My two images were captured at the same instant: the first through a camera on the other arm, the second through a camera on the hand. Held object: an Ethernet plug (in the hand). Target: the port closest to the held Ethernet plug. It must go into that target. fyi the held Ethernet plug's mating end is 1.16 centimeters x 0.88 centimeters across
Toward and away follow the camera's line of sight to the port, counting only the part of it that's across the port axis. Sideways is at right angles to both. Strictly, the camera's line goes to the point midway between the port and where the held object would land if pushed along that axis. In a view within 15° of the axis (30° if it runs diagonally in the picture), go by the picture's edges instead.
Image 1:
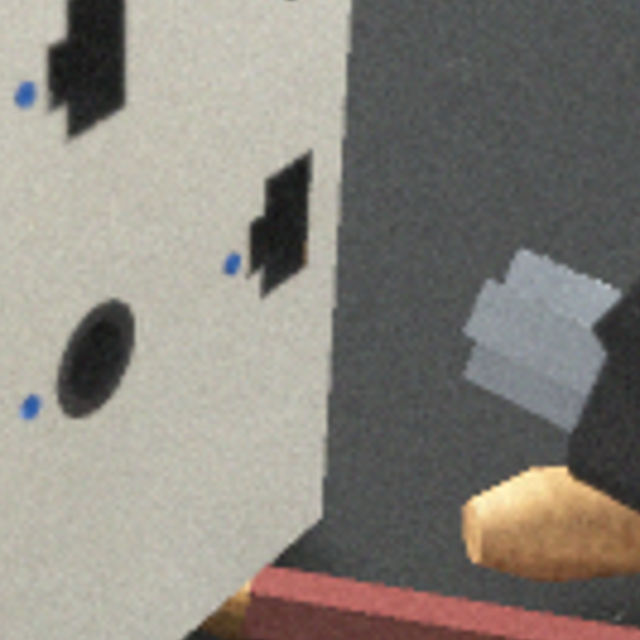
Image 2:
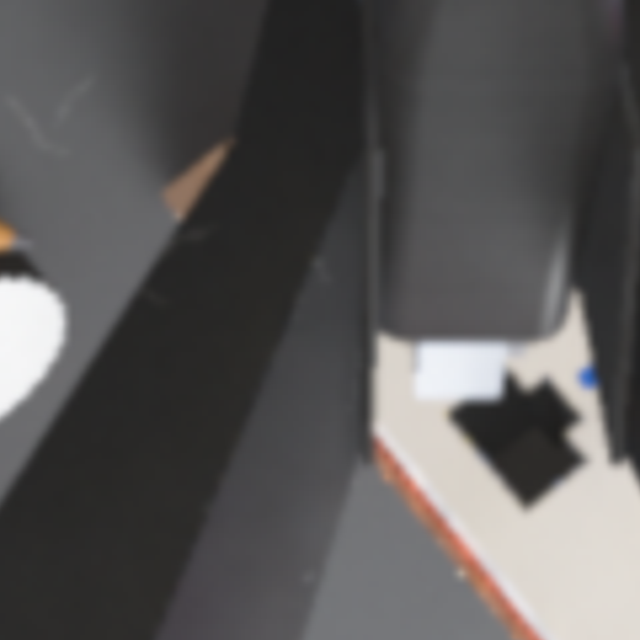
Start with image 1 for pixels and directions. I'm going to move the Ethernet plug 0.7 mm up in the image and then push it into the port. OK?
Not yet. Tilt the Ethernet plug's back end 3° up in the image and 16° away from the camera, pivoting on its tip. Twist it 35° counterclockwise, as seen from its back end. Then make that move, and push it straight in.
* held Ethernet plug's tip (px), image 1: (512, 320)
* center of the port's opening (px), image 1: (286, 224)
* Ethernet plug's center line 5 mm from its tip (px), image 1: (556, 341)
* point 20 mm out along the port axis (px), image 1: (482, 299)
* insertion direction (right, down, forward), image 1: [-0.81, -0.30, 0.51]
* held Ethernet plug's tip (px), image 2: (454, 331)
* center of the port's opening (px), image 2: (515, 437)
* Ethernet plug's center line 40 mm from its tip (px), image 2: (487, 49)
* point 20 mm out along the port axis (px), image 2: (467, 352)
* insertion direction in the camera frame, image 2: [0.27, 0.45, 0.85]
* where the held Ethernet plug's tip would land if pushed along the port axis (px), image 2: (510, 430)
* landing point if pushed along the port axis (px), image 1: (285, 231)
